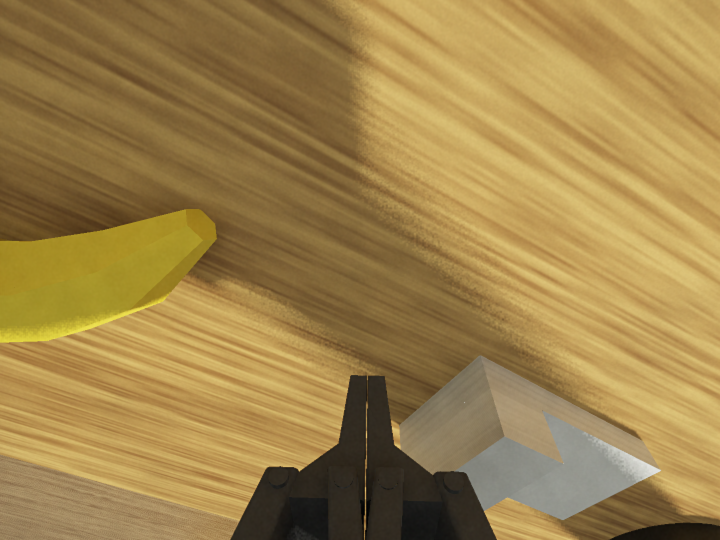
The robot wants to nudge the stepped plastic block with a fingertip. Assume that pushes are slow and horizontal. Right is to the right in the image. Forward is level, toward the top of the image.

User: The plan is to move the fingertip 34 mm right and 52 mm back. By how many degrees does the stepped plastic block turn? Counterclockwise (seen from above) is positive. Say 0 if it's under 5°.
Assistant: 21
